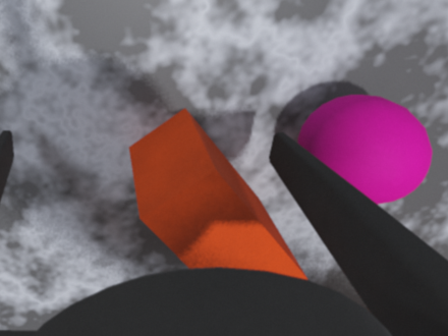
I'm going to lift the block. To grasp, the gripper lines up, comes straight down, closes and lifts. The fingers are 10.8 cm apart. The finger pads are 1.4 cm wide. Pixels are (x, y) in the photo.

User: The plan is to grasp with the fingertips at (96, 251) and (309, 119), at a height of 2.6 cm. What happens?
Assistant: It's held firmly, and lifts cleanly.
